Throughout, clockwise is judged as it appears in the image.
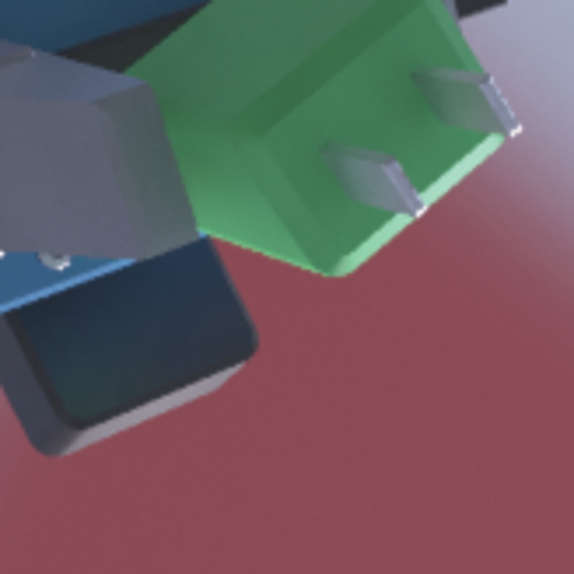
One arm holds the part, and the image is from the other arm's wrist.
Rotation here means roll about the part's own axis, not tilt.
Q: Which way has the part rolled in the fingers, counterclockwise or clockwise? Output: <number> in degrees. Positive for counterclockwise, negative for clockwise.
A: 19

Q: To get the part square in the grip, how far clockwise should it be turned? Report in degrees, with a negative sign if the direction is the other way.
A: 19
